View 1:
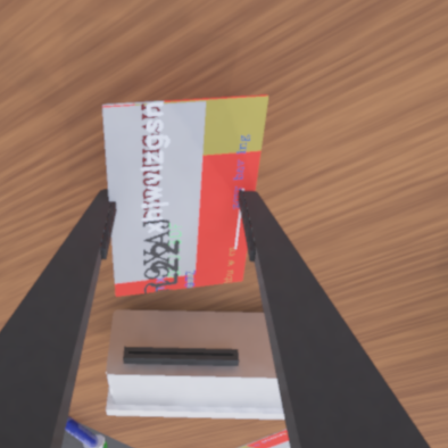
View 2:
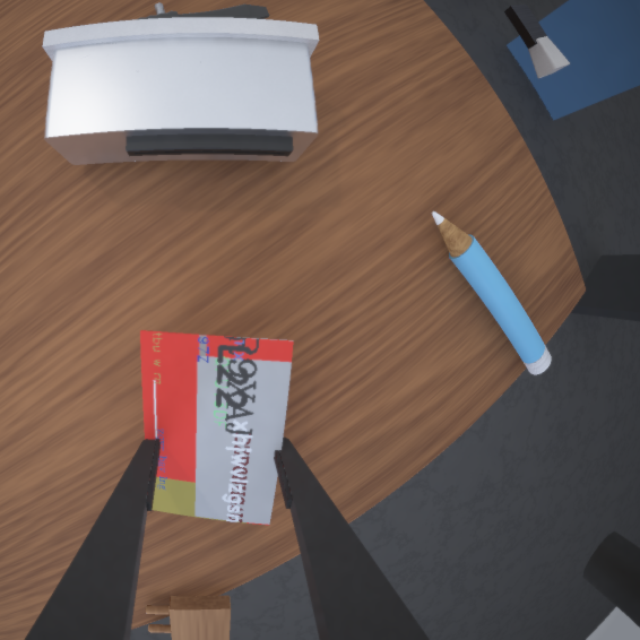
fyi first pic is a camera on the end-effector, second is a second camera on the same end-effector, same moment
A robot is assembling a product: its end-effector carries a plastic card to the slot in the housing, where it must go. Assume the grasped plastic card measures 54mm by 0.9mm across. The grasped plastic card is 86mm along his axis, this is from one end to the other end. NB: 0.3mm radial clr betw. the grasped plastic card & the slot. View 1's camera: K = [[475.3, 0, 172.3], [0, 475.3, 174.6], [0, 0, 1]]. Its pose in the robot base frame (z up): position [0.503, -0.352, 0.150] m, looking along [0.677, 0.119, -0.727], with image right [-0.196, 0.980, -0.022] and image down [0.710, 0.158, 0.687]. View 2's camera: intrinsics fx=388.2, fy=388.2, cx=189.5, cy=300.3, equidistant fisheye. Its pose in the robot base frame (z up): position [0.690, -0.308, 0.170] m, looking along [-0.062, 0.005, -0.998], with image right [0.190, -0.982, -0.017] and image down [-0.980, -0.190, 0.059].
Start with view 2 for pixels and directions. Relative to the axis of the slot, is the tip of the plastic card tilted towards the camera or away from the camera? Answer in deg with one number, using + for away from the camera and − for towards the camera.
-10
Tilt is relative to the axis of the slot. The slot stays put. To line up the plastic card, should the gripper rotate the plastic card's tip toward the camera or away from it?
Rotate the tip 10° away from the camera.
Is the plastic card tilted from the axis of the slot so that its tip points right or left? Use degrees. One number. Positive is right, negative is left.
+1
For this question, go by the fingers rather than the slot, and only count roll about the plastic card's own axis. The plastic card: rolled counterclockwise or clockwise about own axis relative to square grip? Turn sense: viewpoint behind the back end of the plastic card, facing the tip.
Counterclockwise
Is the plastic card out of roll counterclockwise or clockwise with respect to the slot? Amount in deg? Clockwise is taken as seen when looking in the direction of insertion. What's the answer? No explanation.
Counterclockwise, 11 degrees
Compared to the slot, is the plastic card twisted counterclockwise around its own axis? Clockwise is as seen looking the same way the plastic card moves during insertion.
Yes
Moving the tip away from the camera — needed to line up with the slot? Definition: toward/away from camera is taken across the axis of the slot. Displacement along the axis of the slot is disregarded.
Yes
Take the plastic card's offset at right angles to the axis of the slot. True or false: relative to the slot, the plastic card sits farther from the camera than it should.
False
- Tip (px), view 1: (180, 288)
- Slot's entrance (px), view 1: (180, 353)
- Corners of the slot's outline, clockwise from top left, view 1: (130, 351), (231, 353), (231, 356), (130, 353)
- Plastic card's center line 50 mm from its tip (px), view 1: (184, 191)
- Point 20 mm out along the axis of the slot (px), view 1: (181, 334)
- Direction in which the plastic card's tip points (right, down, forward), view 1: [-0.02, 0.83, 0.56]
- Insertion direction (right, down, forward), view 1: [0.00, 0.73, 0.69]
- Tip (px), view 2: (214, 335)
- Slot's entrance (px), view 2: (209, 151)
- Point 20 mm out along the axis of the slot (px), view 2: (210, 205)
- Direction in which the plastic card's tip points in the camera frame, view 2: [0.01, -0.97, -0.22]
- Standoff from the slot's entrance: 65.6 mm
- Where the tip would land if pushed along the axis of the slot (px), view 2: (213, 148)
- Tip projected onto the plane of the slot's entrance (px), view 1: (178, 360)
